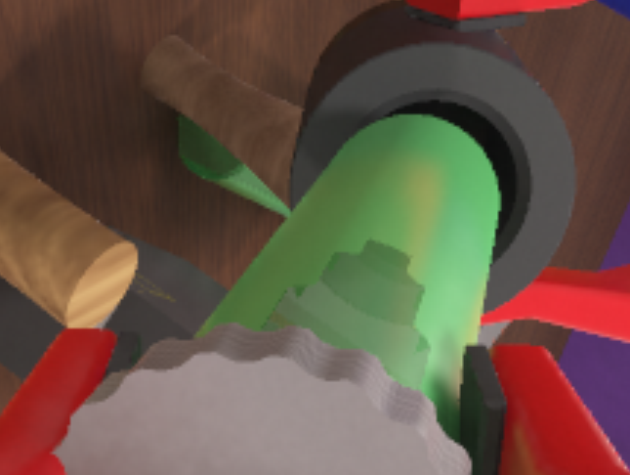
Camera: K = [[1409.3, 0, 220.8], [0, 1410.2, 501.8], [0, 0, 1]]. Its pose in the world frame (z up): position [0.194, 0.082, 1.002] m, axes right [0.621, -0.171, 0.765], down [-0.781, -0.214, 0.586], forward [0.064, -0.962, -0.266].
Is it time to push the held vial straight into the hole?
Not yet. Tilt the held vial's rear end 7° to the right, pivoting on its tip. Move the held vial 3.5 mm to the right. Then slide it straight in.
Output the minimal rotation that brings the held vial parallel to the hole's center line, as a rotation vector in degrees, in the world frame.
[5, 4, -2]
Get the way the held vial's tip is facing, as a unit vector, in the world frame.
[0.50, -0.81, -0.31]
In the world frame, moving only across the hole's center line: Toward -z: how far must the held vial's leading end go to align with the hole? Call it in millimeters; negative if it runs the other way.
-2.9
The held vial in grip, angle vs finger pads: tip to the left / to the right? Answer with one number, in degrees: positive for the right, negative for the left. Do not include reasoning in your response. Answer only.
9
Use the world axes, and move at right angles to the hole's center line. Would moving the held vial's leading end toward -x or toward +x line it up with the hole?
+x
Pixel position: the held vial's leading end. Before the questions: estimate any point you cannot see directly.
(410, 203)
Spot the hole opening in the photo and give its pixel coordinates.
(430, 191)
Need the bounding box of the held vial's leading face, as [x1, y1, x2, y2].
[332, 122, 489, 280]
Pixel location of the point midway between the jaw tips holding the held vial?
(298, 415)
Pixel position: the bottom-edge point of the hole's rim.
(425, 275)
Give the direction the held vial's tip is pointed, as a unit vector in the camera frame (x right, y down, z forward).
[0.21, -0.40, 0.89]
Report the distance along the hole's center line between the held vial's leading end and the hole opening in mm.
Unclear when looking along the axis: probably 4 to 29 mm. A look from the side would settle it.
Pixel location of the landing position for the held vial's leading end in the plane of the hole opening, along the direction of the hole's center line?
(408, 190)
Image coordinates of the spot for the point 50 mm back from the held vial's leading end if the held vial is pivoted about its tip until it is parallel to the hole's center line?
(423, 296)
